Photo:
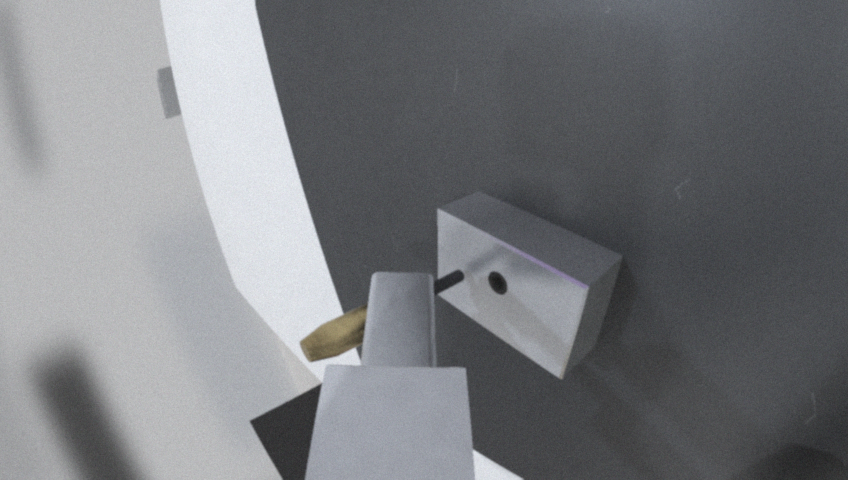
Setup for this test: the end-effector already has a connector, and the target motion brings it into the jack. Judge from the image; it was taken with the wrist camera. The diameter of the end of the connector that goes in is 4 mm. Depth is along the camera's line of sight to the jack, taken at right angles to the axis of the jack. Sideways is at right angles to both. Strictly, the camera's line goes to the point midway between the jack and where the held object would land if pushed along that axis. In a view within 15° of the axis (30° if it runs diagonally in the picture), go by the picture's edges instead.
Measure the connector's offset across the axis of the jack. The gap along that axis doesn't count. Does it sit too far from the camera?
Yes.

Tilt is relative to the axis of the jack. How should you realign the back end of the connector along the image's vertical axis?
Tilt it down

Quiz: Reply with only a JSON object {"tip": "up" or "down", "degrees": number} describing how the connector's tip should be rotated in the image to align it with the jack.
{"tip": "up", "degrees": 2}

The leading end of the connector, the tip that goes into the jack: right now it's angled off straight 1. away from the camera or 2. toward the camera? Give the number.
1

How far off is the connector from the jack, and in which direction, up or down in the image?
7.9 mm up
